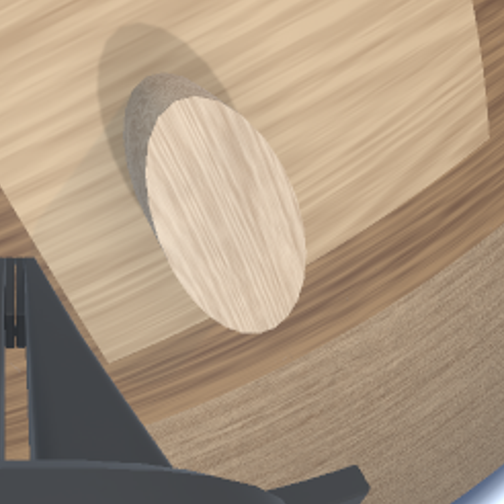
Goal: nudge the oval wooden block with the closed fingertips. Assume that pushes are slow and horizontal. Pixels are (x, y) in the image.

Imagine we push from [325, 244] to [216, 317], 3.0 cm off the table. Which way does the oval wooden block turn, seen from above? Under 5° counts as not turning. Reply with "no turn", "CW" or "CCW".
CW

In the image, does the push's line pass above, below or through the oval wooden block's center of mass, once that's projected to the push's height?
Below it

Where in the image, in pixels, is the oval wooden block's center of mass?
[218, 211]
